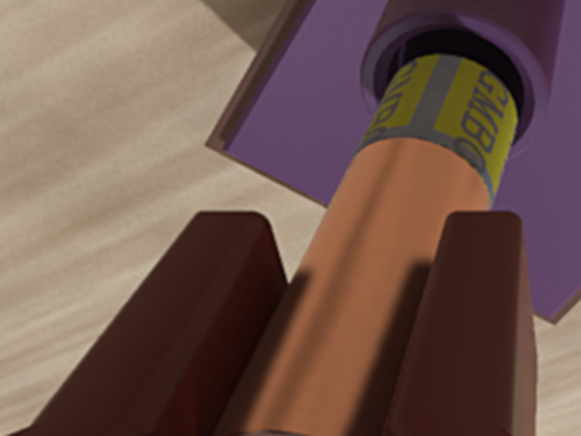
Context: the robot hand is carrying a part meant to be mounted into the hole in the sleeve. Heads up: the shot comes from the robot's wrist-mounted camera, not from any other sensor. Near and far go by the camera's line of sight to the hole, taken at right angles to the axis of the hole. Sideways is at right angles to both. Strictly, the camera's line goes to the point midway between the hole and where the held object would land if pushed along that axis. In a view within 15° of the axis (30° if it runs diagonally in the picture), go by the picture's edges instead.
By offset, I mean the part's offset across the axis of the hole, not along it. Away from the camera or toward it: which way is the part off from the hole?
away
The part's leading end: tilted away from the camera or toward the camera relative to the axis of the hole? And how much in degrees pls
toward, 1°
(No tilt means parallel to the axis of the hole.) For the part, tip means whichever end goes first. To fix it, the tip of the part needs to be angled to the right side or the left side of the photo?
It needs to be angled to the left side.
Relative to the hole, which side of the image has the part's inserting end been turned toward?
Right
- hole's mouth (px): (454, 95)
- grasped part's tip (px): (453, 109)
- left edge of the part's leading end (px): (389, 87)
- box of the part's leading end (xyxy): [388, 52, 517, 161]
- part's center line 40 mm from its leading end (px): (340, 389)
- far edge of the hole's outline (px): (439, 148)
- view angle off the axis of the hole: 35°
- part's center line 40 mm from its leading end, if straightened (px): (372, 389)
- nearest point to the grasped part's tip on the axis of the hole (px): (452, 103)
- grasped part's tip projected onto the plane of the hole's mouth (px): (455, 102)
